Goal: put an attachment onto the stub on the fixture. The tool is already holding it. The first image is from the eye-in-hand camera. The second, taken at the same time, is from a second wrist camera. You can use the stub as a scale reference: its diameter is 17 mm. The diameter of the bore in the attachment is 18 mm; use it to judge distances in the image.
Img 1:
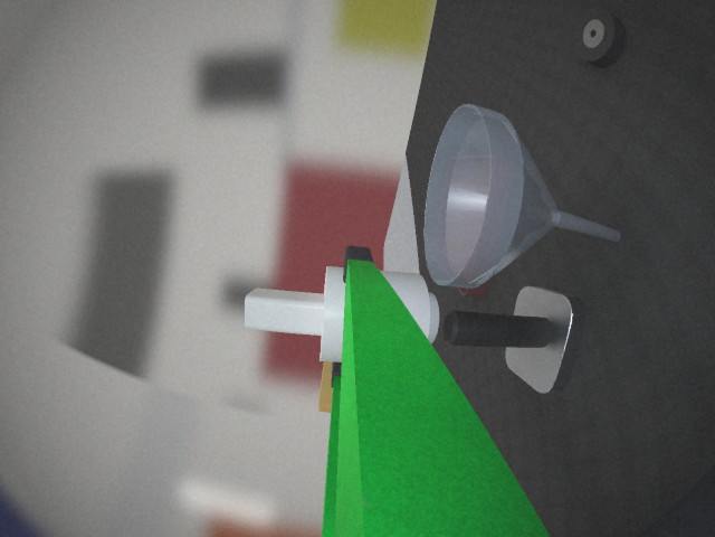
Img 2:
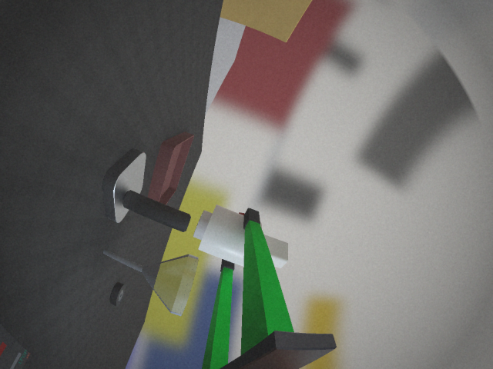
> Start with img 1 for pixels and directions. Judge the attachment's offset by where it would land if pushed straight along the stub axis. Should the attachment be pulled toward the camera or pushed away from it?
pulled
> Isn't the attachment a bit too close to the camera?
No
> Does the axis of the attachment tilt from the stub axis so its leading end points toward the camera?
No
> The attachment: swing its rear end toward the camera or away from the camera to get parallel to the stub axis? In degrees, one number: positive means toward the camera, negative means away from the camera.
-5
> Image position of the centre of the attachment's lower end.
[428, 319]
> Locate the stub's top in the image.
[447, 327]
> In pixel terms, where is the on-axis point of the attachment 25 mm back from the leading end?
[380, 317]
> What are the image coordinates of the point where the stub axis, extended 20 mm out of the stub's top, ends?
[408, 324]
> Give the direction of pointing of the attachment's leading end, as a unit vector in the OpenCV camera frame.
[0.99, 0.08, 0.11]
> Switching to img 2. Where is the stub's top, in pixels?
[188, 224]
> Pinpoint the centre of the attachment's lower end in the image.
[198, 223]
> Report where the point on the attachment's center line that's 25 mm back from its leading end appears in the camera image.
[224, 233]
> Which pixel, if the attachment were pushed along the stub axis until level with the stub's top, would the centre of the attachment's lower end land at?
[190, 220]
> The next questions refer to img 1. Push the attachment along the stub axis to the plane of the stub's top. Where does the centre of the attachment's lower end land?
[444, 320]
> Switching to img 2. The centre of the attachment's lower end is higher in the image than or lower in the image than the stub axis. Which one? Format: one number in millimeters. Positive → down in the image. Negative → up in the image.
-3.7
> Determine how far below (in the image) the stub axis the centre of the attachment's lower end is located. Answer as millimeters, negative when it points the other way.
-3.7
